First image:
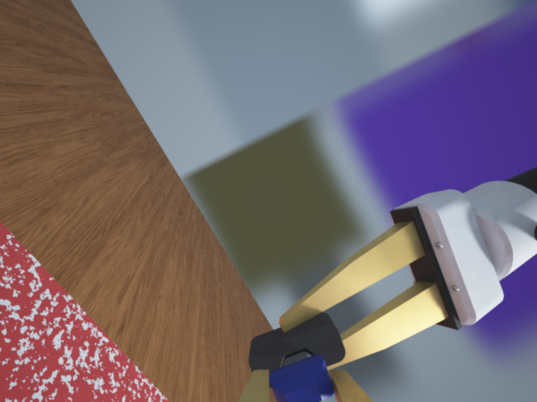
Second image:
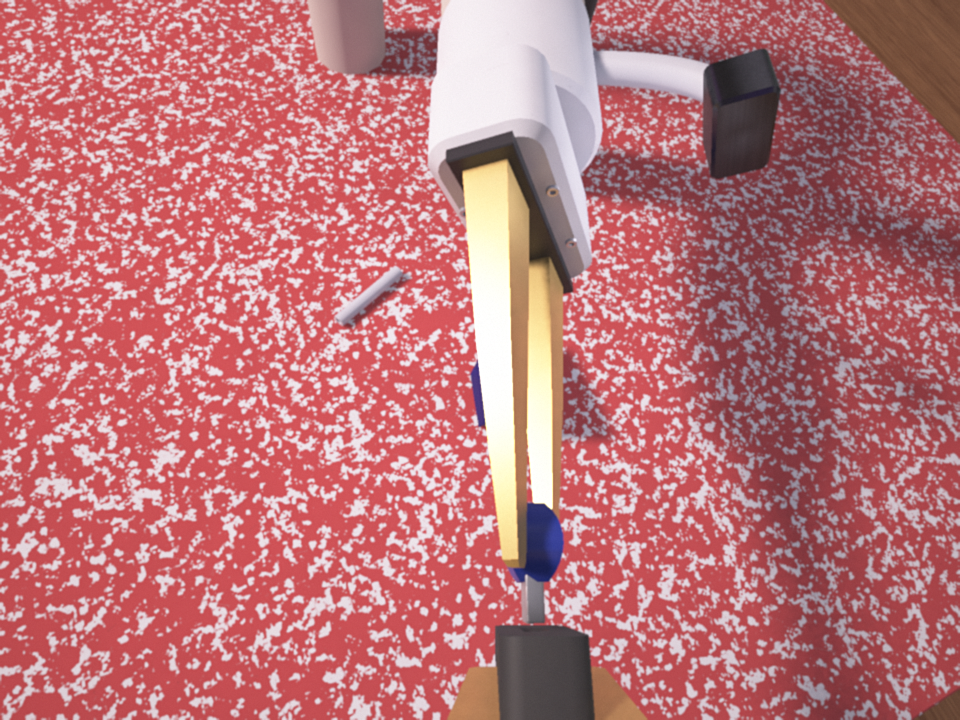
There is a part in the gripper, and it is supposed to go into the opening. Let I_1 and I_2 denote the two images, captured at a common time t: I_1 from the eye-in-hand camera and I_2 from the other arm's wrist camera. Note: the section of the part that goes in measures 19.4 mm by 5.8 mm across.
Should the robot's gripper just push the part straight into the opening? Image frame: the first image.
Yes. It's lined up and straight, so slide it straight in.
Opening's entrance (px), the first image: (296, 357)
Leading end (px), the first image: (297, 359)
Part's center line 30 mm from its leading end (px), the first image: (302, 392)
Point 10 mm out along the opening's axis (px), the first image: (298, 366)
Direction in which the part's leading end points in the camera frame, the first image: [0.00, 0.00, 1.00]
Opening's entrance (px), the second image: (534, 629)
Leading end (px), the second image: (533, 622)
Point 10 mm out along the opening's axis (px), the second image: (532, 592)
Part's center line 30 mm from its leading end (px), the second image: (529, 518)
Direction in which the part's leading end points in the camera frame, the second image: [0.00, 0.91, -0.41]
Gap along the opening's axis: 1.9 mm
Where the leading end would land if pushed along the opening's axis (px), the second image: (534, 629)
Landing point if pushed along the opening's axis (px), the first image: (296, 357)
